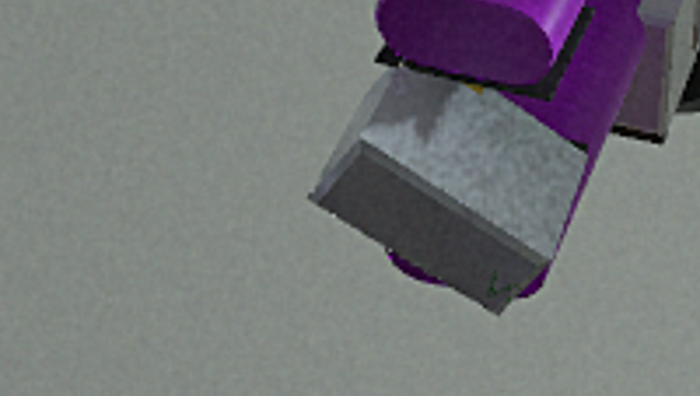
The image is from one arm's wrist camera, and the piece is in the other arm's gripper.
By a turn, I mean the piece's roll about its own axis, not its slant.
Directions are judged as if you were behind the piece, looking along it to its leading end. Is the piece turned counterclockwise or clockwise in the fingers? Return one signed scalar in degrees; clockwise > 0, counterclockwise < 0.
-31
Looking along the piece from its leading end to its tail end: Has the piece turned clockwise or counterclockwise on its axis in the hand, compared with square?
clockwise
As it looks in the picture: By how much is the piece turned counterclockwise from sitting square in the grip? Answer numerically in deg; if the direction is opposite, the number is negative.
-31
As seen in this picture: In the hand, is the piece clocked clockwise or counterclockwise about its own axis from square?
clockwise
